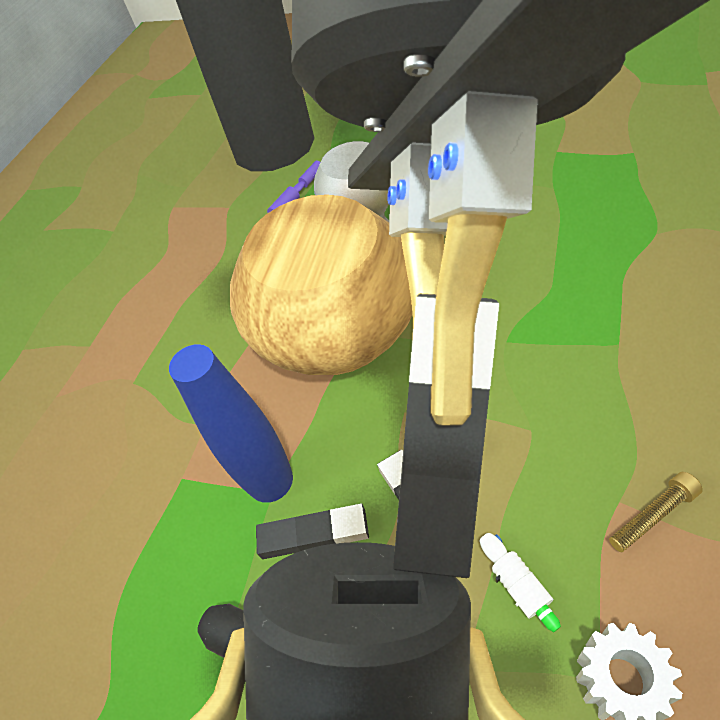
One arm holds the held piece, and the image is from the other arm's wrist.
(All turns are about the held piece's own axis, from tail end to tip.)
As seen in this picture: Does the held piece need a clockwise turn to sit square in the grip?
no

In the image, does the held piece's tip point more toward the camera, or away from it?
away

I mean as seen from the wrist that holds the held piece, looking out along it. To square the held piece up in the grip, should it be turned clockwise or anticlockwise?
anticlockwise
